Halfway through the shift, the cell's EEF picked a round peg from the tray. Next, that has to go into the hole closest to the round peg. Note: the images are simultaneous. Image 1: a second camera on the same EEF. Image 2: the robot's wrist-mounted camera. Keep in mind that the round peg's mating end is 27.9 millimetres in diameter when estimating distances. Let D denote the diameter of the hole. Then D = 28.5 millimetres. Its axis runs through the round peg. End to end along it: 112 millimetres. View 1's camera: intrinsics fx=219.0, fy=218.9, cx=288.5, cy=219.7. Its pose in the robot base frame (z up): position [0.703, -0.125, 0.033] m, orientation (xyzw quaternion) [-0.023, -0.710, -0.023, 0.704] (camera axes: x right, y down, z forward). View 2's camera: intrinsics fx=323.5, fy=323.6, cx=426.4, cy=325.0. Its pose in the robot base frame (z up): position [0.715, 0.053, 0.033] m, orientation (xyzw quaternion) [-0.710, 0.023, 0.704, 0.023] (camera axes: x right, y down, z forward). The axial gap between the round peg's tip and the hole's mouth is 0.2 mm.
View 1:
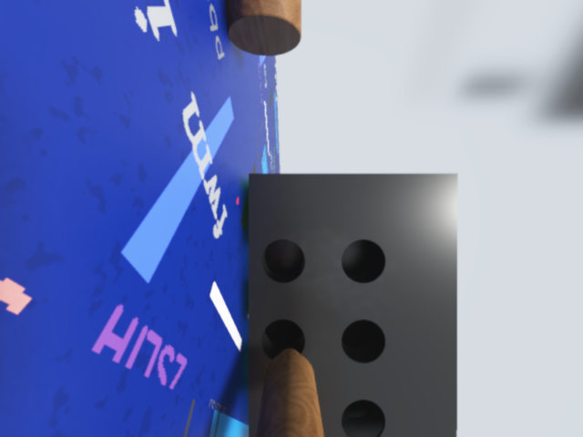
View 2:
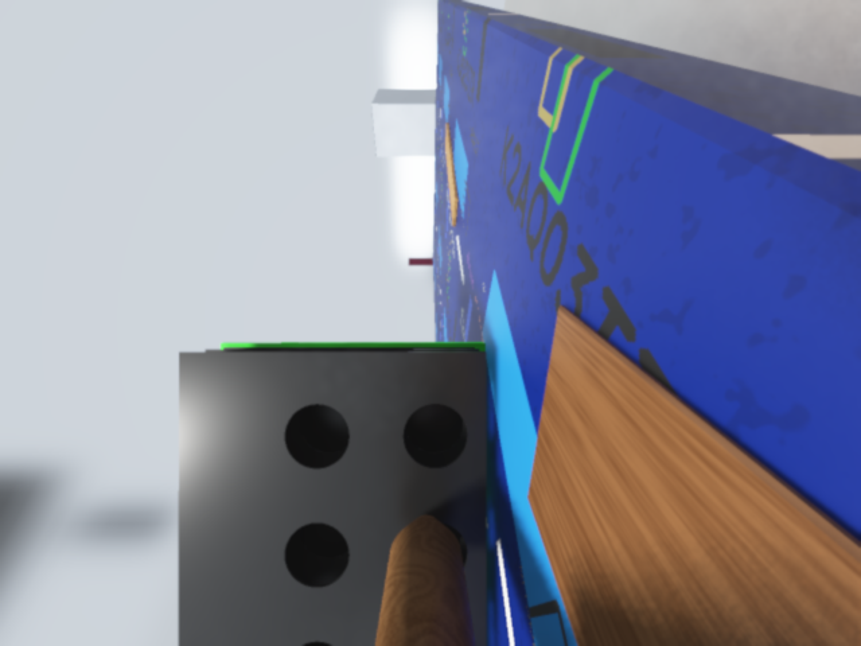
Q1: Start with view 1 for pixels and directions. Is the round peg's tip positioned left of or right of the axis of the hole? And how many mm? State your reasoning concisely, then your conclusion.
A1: Tip at (289, 358), hole at (283, 341)
Gap along the axis ≈ 0.2 mm
Pushed straight in, it lands at (289, 358)
Its miss has a component of 7.0 px right
Scale that way ≈ 1.54 px/mm
Offset = 7.0 / 1.54 = 4.5 mm
So: 4.5 mm right
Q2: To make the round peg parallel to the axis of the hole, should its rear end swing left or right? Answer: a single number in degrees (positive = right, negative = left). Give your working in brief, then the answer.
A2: Tip at (289, 358)
50 mm back along its center line: (289, 433)
If it were straight, that would be at (288, 433)
The difference has a component of 1.0 px right
At about 2.38 px/mm, that's 1.0 / 2.38 = 0.4 mm
Its rear end leans asin(0.4 / 50) = 0° that way
So: 0
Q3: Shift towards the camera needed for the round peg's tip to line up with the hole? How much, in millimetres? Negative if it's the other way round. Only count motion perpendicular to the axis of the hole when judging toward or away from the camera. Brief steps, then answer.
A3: View 1: tip at (289, 358), hole at (283, 341)
View 2: tip at (425, 529), hole at (435, 554)
Let g be the gap along the axis, d the offset away from view 1's camera, and s the offset to the right in view 1
s ≈ 4.5 mm
In view 1 it looks 9.5 mm out along the axis: 0.49 g + 0.87 d - 0.03 s = 9.5
In view 2 it looks -9.0 mm out along the axis: 0.58 g - 0.81 d - 0.07 s = -9.0
Solving: g = 0.3 mm, d = 10.9 mm
So: 10.9
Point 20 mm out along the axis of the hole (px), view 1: (281, 361)
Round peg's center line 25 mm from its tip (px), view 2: (425, 573)
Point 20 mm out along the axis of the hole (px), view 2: (437, 591)
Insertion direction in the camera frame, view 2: [-0.01, 0.00, 1.00]
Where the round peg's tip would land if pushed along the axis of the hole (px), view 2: (425, 529)
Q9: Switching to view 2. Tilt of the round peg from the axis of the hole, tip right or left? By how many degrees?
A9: 0°
